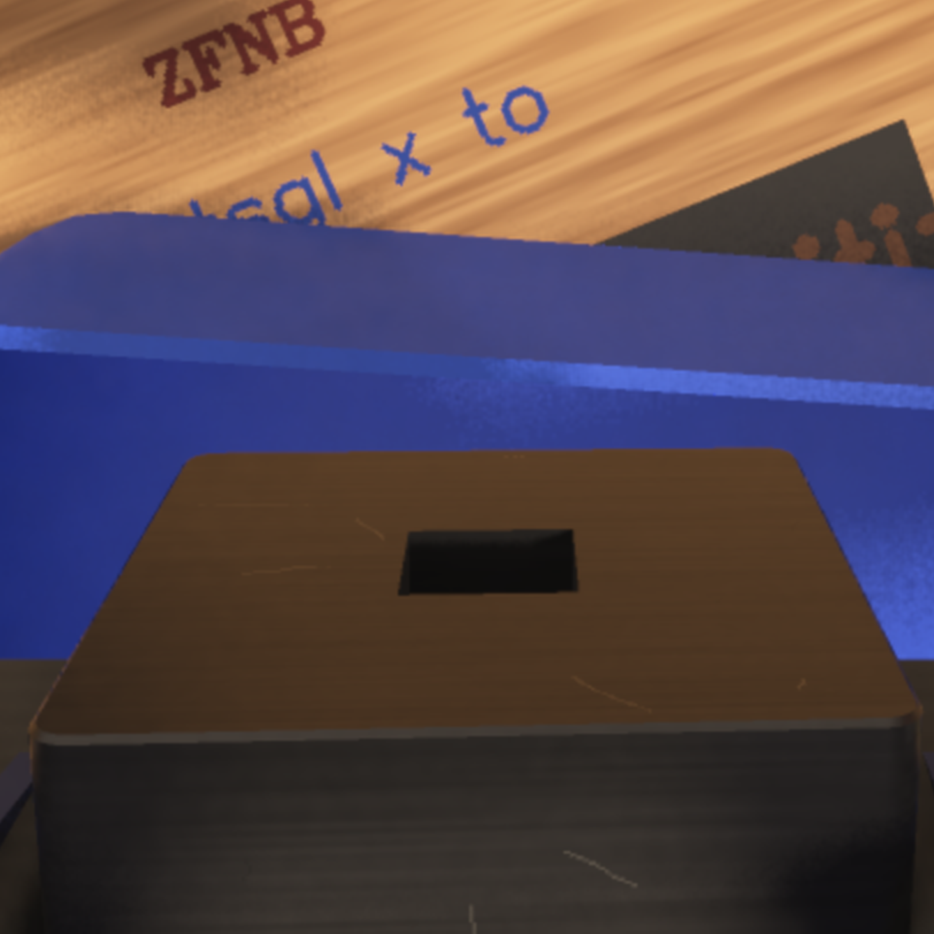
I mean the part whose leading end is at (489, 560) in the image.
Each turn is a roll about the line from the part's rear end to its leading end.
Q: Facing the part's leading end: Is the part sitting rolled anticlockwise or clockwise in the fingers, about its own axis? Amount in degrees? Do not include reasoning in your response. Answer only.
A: 4° anticlockwise
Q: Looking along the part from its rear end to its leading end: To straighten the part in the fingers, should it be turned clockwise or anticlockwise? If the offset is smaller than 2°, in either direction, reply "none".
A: Anticlockwise
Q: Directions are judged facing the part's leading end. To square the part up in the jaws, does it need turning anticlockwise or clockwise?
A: Clockwise
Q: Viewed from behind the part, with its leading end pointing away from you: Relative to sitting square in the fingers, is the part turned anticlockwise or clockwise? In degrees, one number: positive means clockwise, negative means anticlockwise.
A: +4
